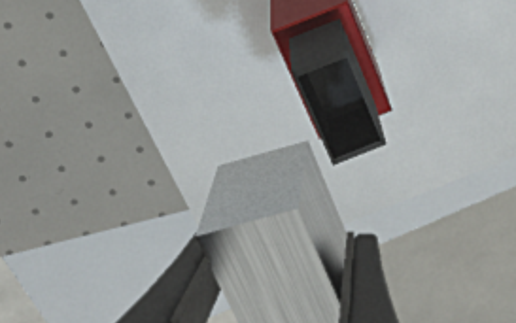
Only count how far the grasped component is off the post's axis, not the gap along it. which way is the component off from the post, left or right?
left

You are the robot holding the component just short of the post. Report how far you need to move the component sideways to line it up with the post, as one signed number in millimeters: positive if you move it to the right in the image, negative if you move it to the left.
+13.6 mm

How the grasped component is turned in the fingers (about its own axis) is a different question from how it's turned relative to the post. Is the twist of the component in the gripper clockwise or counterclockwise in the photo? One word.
counterclockwise

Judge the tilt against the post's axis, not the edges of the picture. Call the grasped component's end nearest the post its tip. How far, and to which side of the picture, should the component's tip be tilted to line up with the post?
8.0° to the left

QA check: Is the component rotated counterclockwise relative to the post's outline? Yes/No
No

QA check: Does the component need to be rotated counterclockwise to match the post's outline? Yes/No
Yes

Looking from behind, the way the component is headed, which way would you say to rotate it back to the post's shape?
Counterclockwise.

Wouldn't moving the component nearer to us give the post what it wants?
Yes

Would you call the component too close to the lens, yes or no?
No

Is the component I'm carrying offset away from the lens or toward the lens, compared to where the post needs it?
It's offset away from the lens.

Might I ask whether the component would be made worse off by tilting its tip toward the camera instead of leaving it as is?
Yes

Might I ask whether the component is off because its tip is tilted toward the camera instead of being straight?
Yes
